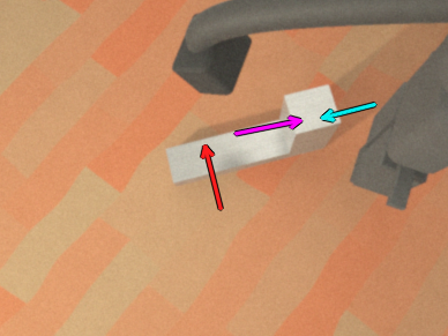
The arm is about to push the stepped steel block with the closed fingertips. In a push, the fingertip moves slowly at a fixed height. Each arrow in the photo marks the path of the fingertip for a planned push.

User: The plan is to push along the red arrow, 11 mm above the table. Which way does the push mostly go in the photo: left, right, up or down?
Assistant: up

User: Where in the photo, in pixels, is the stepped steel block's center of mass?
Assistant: [273, 136]

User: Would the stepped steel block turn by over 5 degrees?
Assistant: Yes
